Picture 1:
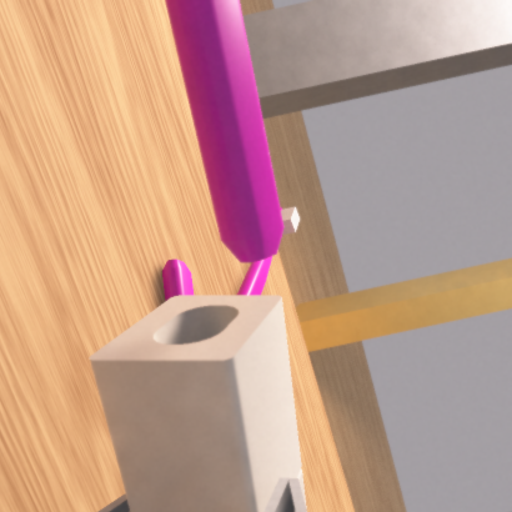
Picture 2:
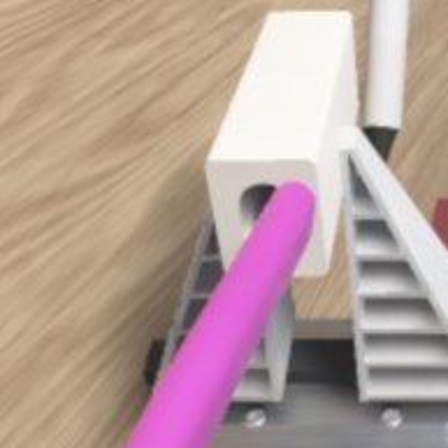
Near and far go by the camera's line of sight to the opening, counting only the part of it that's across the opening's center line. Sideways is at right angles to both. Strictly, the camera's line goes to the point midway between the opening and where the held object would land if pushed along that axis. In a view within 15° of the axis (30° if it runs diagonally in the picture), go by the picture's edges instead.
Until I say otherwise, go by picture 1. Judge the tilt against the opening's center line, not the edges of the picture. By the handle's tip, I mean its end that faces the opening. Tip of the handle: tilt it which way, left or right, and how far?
4° to the left
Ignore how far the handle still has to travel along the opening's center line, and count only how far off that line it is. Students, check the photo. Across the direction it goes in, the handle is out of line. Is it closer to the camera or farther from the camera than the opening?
Farther
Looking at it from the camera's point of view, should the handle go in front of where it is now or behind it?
front
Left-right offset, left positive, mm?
-10.4 mm
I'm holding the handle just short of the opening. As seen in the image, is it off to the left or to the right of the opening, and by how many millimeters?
To the right, 10.4 mm
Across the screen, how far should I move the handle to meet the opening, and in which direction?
10.4 mm to the left
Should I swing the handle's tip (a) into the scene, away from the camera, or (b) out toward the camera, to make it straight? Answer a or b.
a
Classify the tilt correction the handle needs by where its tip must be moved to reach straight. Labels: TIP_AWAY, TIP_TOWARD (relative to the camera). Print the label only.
TIP_AWAY
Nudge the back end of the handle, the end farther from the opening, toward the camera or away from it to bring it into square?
Toward the camera
